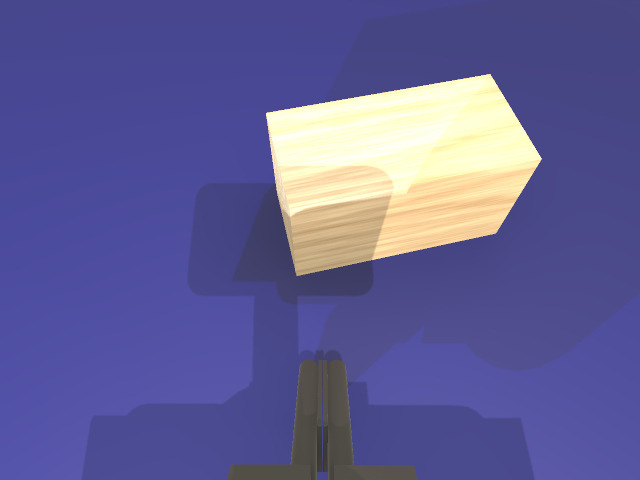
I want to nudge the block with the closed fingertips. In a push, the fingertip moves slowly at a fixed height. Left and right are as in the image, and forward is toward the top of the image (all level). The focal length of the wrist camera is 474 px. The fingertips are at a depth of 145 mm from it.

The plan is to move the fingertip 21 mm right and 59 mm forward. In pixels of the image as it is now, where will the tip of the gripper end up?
(378, 216)

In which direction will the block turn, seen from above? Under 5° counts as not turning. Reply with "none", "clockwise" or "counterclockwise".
clockwise
